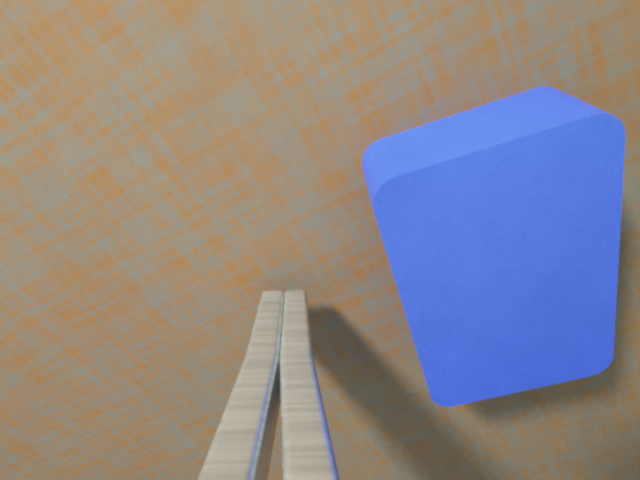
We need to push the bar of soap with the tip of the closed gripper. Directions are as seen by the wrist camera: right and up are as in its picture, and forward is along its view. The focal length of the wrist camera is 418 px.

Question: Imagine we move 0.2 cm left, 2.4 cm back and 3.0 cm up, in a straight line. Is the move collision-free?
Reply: Yes

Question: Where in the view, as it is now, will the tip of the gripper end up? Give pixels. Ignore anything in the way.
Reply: [271, 213]
